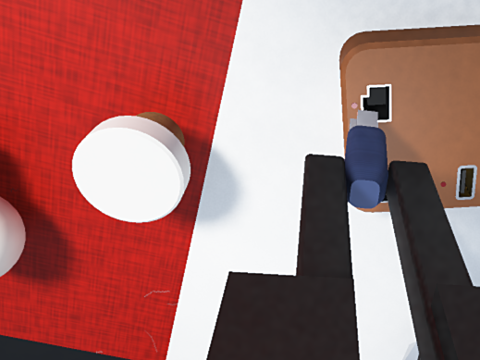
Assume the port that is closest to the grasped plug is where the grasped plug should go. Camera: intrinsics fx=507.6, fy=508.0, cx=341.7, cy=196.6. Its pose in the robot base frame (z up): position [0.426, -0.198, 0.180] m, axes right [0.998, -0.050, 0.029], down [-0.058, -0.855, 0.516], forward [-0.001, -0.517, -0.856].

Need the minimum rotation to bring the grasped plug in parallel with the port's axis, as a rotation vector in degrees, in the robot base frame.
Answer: [0, 4, 0]
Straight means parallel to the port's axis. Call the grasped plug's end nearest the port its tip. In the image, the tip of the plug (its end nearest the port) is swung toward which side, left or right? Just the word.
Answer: right
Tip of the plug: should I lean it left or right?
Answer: Left.
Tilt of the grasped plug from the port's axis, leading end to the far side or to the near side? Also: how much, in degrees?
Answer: 1° to the far side
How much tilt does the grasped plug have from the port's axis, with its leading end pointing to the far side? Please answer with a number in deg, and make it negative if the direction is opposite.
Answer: 1
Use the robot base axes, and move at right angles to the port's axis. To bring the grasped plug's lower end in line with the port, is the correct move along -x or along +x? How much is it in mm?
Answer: 5 mm +x
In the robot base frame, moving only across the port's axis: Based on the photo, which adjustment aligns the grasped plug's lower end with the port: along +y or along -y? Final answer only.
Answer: +y
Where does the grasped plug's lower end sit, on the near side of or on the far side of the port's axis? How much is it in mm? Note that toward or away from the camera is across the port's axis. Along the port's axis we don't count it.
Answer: 6 mm to the far side
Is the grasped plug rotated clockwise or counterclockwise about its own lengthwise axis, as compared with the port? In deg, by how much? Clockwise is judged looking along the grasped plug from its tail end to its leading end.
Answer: 9° clockwise
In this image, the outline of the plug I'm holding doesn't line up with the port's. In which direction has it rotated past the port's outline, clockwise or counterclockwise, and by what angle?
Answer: Clockwise, 9°.
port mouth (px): (379, 103)
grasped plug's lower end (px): (365, 126)
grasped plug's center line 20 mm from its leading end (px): (365, 152)
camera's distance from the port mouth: 17.4 cm
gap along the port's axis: 3 mm
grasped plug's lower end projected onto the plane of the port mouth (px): (365, 123)
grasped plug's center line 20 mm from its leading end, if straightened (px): (370, 152)
